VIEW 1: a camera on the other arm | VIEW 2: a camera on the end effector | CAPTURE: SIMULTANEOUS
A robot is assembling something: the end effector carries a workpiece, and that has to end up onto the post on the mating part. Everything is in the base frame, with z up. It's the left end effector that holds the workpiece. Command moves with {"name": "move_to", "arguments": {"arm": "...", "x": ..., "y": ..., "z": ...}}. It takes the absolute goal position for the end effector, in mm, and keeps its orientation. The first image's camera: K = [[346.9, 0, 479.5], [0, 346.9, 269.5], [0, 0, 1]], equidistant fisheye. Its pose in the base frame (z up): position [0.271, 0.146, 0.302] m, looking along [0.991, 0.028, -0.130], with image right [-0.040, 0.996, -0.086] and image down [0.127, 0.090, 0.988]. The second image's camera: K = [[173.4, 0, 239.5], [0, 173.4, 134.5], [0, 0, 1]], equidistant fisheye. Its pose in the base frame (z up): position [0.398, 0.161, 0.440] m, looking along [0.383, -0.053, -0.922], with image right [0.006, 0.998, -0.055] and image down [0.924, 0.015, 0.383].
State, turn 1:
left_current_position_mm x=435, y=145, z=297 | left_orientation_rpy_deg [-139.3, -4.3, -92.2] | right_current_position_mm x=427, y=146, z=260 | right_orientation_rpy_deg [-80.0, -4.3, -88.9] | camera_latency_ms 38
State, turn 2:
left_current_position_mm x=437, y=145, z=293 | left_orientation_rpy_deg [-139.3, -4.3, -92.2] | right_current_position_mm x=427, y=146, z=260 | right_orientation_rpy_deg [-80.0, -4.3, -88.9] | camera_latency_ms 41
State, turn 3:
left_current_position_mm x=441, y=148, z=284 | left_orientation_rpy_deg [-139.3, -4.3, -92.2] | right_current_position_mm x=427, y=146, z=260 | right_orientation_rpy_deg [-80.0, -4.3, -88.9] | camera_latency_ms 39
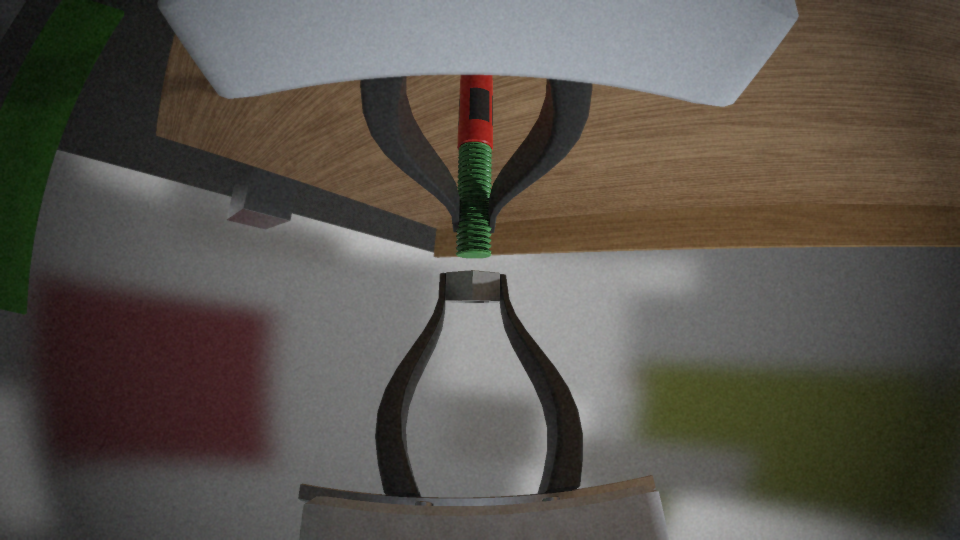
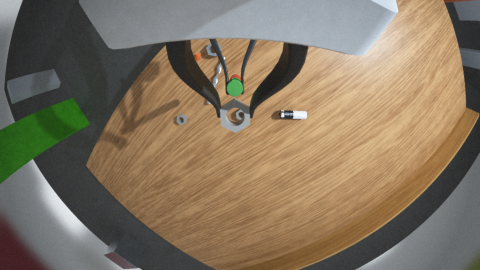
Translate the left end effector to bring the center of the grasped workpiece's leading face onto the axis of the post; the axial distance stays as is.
{"name": "move_to", "arguments": {"arm": "left", "x": 418, "y": 148, "z": 284}}

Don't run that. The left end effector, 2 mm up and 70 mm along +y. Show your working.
Now at x=441, y=148, z=284
Move by x=0, y=70, z=2
x: 441 + 0 = 441
y: 148 + 70 = 218
z: 284 + 2 = 286
So: {"name": "move_to", "arguments": {"arm": "left", "x": 441, "y": 218, "z": 286}}
